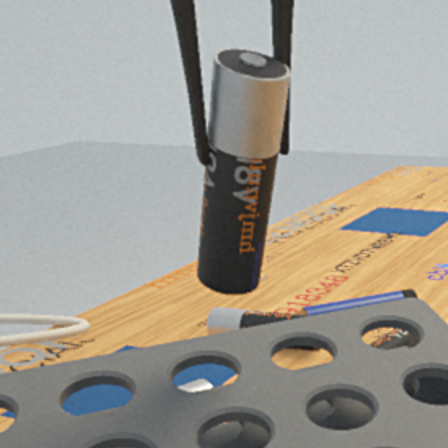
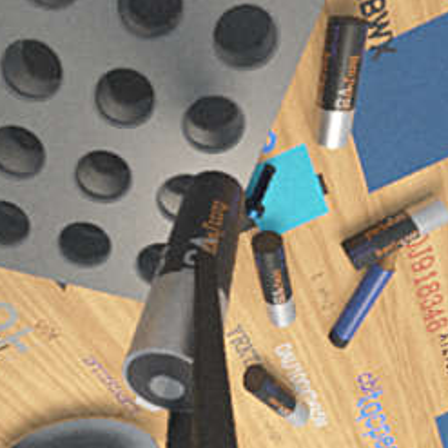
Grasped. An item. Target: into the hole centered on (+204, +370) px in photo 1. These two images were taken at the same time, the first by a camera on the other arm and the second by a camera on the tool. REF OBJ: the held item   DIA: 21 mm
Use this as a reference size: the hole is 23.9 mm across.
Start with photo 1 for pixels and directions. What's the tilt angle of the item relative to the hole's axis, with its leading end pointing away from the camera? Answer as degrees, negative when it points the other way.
7
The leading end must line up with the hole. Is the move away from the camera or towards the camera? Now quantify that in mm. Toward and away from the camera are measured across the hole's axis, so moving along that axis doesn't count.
Towards, 6 mm
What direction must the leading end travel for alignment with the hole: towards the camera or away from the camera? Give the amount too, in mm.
Towards, 6 mm
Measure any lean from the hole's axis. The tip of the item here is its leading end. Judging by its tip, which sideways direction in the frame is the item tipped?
Left
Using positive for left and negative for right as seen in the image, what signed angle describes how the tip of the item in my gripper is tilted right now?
9°
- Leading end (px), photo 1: [228, 277]
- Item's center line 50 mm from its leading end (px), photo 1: [244, 134]
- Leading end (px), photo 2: [215, 194]
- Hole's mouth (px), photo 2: [213, 124]
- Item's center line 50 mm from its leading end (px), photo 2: [186, 309]
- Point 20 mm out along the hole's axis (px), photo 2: [215, 145]
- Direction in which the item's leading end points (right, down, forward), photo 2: [0.19, -0.46, 0.87]
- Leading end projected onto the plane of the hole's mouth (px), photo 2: [212, 154]
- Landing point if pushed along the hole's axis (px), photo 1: [235, 357]
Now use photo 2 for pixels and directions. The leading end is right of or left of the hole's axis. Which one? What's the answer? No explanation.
Left
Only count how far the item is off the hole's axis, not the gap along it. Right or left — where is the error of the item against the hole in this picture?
Left
